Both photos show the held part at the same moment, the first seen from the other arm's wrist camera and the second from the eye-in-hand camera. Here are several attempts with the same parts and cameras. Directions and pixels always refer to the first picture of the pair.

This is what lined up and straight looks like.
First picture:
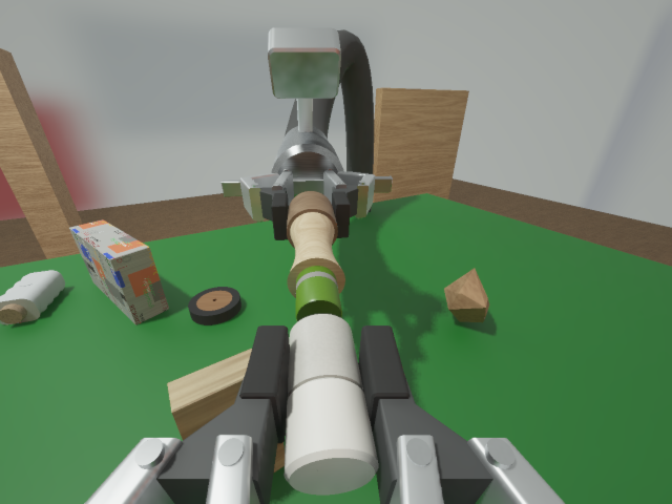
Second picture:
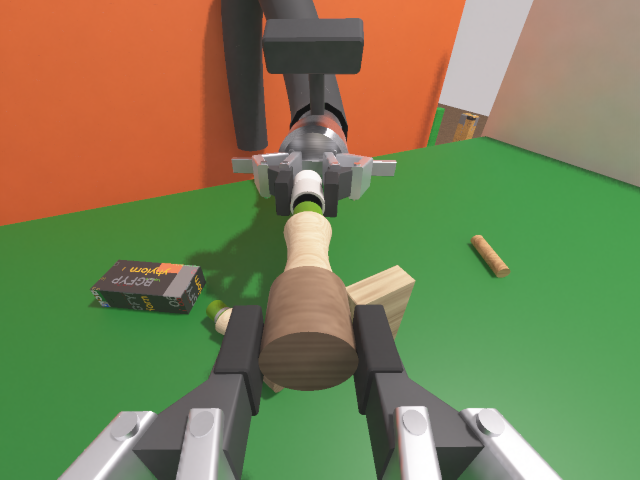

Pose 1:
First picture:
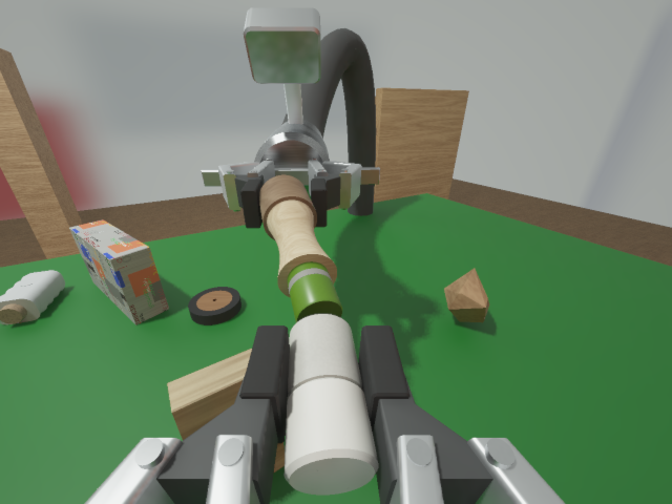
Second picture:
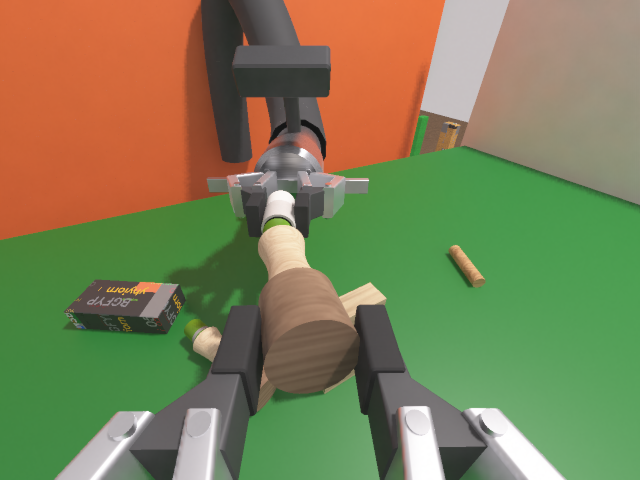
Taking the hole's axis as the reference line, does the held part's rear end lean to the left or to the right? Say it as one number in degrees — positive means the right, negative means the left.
-10

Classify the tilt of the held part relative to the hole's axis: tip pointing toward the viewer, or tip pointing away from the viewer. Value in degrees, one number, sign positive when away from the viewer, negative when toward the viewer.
6
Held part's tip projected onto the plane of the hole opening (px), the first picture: (321, 331)
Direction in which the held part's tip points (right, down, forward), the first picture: [0.25, 0.60, -0.76]
